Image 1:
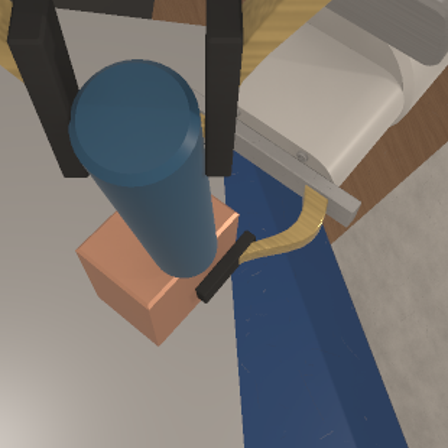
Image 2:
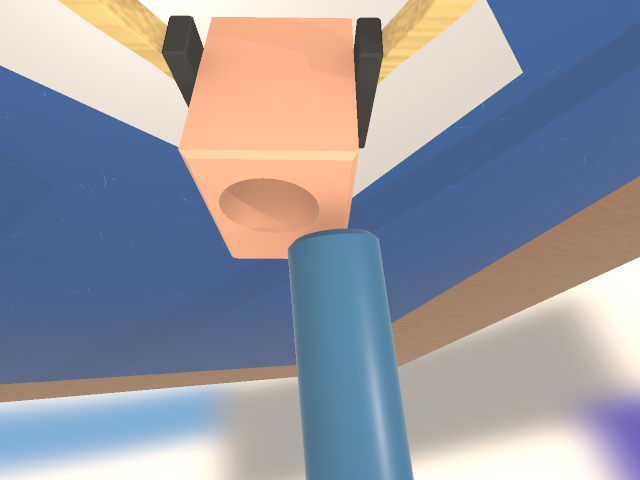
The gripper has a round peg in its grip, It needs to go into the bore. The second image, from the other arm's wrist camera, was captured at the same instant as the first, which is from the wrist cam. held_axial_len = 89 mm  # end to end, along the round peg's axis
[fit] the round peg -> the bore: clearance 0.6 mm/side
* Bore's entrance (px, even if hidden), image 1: (163, 217)
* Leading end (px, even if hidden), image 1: (184, 246)
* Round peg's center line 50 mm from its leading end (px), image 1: (164, 196)
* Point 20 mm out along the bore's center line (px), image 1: (159, 184)
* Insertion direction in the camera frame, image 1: [0.00, 0.34, 0.94]
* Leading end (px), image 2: (332, 239)
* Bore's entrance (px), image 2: (269, 208)
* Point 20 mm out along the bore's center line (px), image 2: (262, 289)
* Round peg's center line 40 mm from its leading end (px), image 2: (352, 419)
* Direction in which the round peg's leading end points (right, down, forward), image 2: [-0.10, -0.96, 0.25]
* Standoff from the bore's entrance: 5.0 mm
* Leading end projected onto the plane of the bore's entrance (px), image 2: (332, 222)
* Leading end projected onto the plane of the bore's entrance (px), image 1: (184, 253)
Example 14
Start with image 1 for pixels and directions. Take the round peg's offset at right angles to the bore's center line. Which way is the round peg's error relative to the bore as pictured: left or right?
Right
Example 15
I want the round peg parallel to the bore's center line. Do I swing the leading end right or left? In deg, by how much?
Left, 5°
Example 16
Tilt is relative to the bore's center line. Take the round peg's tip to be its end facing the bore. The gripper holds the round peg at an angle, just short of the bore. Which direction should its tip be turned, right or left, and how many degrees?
Left, 5 degrees
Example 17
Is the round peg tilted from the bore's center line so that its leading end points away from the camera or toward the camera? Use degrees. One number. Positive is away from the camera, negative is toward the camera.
14
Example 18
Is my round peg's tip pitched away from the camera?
Yes.
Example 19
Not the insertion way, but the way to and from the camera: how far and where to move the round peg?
14.8 mm farther from the camera
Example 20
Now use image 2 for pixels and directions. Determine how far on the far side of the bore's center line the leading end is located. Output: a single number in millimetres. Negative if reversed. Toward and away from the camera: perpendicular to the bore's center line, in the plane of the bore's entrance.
5.0
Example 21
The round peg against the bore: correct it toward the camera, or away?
toward the camera
